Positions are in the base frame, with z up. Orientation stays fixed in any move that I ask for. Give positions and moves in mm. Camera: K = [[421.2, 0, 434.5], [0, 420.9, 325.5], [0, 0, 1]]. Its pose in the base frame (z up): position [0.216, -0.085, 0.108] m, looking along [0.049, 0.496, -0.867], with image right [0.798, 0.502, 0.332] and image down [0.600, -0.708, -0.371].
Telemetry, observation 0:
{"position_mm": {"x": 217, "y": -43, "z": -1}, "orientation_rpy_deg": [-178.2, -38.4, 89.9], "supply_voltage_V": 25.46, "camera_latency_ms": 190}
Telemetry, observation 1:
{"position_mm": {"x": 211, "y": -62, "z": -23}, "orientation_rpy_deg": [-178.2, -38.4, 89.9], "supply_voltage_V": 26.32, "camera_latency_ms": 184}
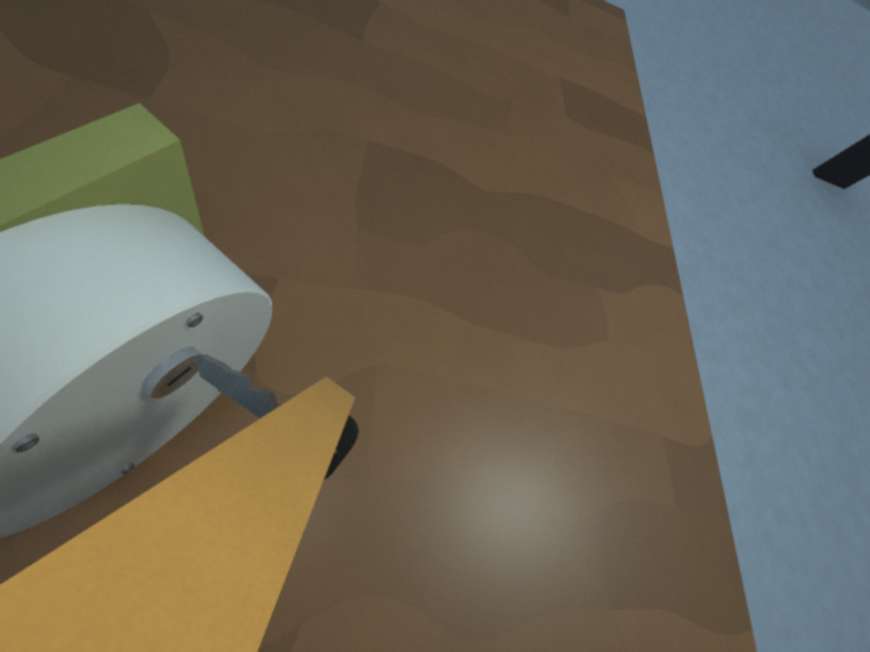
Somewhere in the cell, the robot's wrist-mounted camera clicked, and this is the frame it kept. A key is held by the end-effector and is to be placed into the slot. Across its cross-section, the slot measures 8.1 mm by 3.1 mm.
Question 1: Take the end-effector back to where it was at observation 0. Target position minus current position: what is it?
{"x": 6, "y": 19, "z": 22}
